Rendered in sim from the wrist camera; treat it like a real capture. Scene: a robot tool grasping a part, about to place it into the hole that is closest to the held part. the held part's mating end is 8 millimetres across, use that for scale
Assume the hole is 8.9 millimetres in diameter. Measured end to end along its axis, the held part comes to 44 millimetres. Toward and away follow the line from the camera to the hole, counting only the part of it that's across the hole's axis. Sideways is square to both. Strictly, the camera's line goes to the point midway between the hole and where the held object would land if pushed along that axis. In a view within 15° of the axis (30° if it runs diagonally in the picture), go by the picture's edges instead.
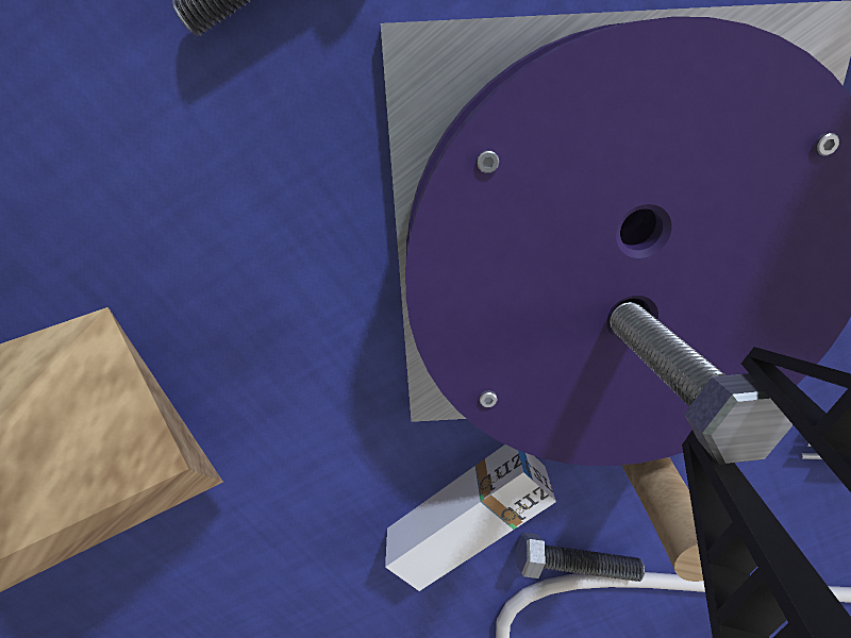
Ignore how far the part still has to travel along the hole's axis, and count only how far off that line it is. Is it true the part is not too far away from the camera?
Yes
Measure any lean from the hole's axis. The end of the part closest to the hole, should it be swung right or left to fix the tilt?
It should be swung right.
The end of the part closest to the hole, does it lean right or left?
It leans left.
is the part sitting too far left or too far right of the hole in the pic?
too far left
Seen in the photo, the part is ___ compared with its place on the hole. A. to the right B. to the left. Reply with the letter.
B
